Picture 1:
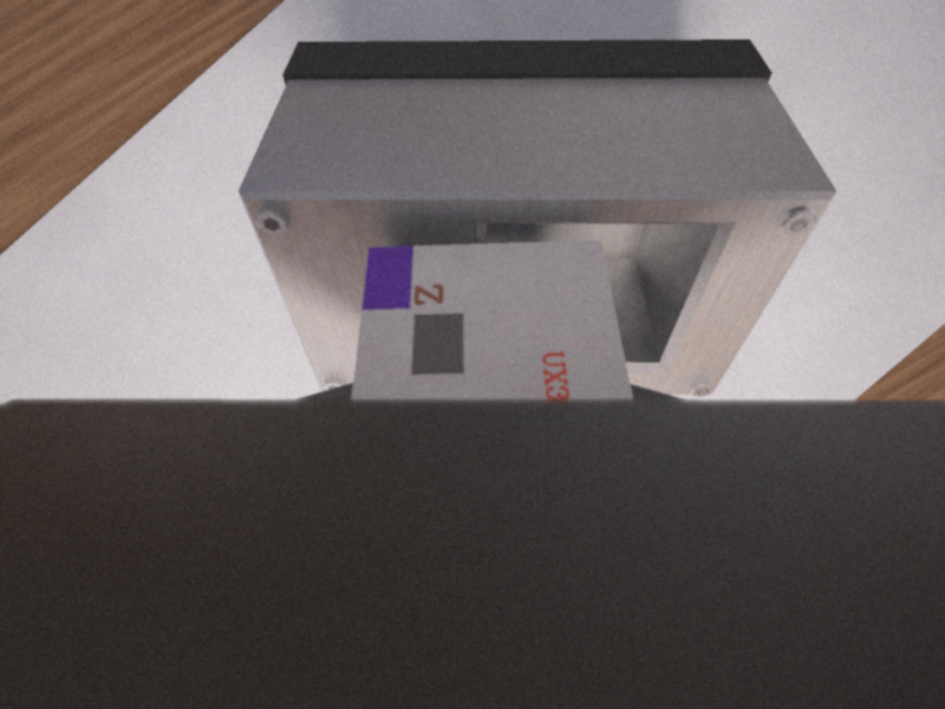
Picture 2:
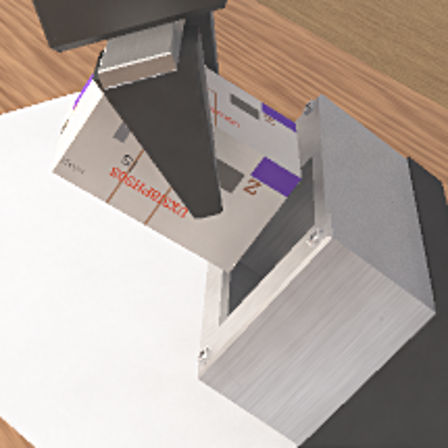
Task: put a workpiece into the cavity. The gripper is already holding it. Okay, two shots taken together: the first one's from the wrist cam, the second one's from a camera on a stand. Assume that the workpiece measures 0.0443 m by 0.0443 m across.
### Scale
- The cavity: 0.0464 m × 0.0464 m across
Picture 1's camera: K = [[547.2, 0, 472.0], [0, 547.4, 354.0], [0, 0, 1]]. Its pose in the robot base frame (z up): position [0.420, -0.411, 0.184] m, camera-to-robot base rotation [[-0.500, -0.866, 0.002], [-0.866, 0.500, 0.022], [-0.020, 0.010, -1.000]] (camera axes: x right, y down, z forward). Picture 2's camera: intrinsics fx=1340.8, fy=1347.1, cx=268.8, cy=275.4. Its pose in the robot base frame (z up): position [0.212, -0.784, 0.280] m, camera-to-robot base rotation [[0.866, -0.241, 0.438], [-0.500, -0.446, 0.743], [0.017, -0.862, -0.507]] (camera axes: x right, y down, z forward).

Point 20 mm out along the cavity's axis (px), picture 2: [220, 206]
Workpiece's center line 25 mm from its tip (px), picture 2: [204, 161]
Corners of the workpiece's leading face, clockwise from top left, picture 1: [368, 246], [600, 239], [571, 363], [400, 368]
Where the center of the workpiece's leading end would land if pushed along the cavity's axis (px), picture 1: [485, 301]
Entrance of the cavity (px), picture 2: [266, 239]
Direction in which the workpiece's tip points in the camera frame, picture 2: [0.82, 0.47, 0.31]
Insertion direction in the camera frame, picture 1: [0.02, -0.79, 0.61]
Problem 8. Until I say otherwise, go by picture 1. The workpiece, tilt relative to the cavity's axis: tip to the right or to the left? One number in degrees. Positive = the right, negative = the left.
-1.4
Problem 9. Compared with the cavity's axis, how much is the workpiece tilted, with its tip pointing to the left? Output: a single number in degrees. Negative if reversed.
+1.4
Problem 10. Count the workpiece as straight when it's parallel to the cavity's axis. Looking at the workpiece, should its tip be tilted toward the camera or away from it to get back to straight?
away
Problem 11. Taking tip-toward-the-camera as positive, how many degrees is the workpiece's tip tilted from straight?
4.7 degrees
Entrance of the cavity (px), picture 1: [586, 309]
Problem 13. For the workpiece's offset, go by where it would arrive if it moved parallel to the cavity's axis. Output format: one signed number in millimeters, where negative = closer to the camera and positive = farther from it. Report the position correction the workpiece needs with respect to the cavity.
5.5
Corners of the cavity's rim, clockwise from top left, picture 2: [308, 162], [311, 225], [222, 320], [227, 251]
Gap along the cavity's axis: 3.8 mm
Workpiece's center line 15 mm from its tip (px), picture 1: [487, 370]
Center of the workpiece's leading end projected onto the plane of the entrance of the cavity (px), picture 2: [271, 202]
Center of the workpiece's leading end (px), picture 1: [485, 313]
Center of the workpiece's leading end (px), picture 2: [263, 196]
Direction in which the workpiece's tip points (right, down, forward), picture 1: [-0.02, -0.84, 0.54]
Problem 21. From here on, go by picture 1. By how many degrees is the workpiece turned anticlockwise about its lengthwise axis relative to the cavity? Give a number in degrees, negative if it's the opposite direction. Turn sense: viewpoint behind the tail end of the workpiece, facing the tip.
+0.7
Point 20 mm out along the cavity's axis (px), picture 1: [596, 380]
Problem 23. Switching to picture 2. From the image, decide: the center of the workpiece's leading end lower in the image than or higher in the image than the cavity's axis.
Higher
